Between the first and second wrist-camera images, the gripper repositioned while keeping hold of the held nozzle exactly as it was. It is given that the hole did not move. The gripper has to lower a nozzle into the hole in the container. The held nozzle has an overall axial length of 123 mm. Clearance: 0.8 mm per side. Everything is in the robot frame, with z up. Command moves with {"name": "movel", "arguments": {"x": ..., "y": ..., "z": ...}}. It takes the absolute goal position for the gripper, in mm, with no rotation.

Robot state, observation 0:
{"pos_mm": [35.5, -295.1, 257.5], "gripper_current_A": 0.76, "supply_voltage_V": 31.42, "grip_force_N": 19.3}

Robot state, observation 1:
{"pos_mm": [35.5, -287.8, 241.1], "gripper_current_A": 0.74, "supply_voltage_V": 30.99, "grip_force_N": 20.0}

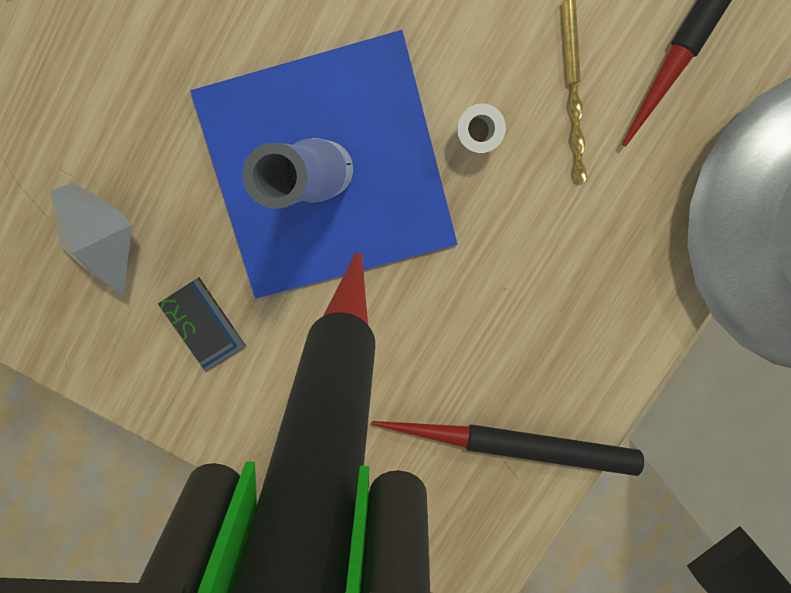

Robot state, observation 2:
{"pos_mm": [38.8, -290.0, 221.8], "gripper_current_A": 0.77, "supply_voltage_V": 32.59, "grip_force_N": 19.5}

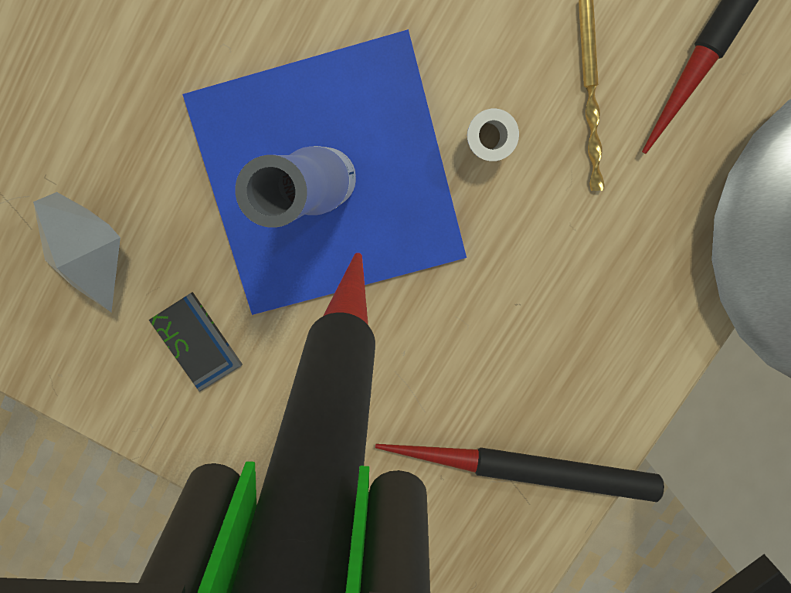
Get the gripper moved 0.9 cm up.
{"name": "movel", "arguments": {"x": 38.8, "y": -290.0, "z": 230.8}}
